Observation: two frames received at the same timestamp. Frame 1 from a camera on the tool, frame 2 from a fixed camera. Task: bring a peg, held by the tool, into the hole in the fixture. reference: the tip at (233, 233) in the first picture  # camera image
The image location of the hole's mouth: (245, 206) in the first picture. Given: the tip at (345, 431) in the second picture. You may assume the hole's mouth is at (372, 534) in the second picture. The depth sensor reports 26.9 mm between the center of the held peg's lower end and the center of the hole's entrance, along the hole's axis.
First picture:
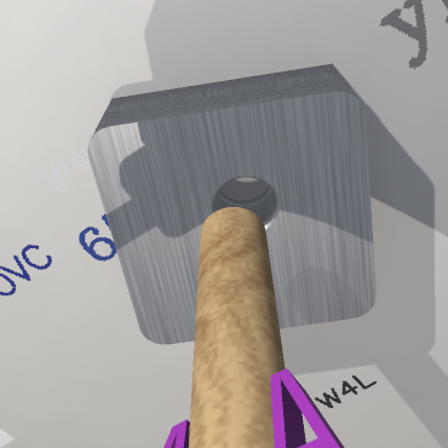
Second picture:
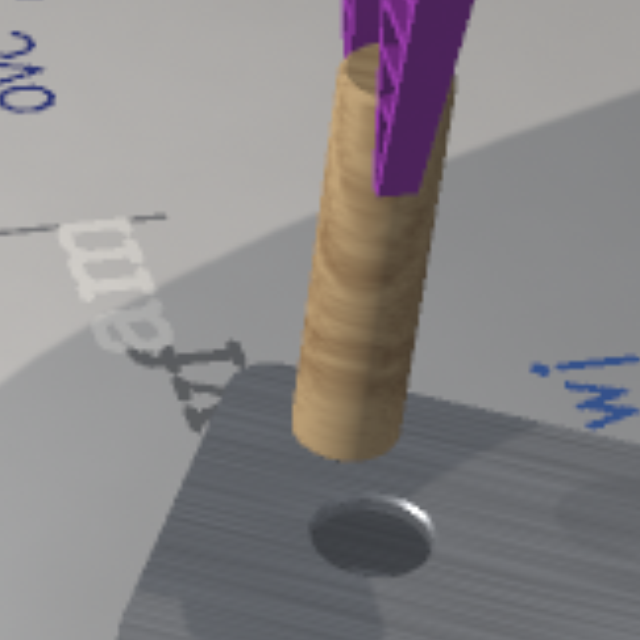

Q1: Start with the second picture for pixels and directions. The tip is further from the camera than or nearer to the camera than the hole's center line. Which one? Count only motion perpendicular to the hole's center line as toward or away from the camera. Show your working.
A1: The second picture: tip at (345, 431), hole at (372, 534)
The first picture: tip at (233, 233), hole at (245, 206)
Let g be the gap along the axis, d the offset away from the second picture's camera, and s the offset to the right in the second picture
s ≈ -8.0 mm
In the second picture it looks 18.3 mm out along the axis: 0.75 g + 0.66 d + 0.01 s = 18.3
In the first picture it looks -4.6 mm across the axis (right is positive): 0.98 d + 0.21 s = -4.6
Solving: g = 27.1 mm, d = -3.0 mm
Final answer: Nearer
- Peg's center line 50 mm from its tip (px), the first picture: (238, 358)
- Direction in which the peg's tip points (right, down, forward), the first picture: [-0.03, -0.41, 0.91]
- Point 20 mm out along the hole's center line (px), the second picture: (385, 455)
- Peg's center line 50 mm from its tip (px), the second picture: (377, 213)
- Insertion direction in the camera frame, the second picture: [0.01, 0.72, 0.69]
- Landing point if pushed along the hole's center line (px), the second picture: (329, 538)
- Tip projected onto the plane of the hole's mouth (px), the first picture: (231, 190)
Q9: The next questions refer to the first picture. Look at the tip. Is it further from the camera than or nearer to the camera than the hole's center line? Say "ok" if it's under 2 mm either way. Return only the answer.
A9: Nearer
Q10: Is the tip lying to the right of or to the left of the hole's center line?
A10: Left
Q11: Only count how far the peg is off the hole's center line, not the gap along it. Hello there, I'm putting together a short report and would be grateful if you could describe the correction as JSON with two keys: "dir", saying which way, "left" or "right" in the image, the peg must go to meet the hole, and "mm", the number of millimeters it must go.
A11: {"dir": "right", "mm": 4.8}
